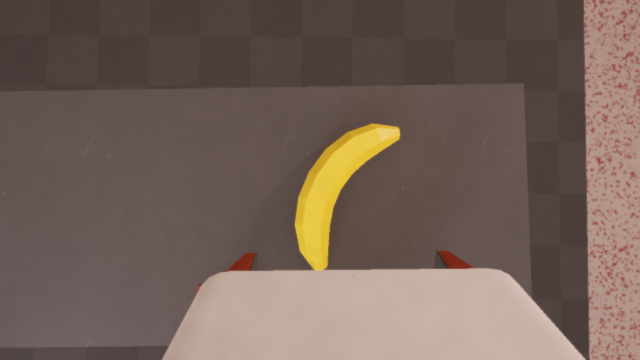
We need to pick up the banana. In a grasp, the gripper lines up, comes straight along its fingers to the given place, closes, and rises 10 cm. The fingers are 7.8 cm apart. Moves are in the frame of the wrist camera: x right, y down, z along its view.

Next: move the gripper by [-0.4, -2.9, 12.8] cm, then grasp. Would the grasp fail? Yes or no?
Yes

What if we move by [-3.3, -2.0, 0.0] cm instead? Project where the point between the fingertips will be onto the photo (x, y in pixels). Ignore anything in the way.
[271, 218]

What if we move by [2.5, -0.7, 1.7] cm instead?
[394, 241]
